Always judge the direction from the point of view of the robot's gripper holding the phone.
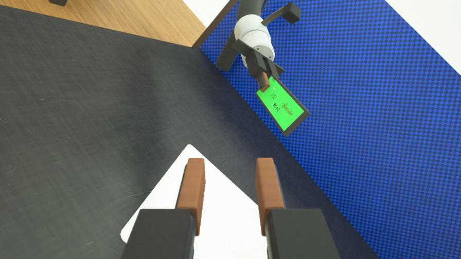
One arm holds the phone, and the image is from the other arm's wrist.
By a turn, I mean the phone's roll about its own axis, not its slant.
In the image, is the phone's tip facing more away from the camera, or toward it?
Toward
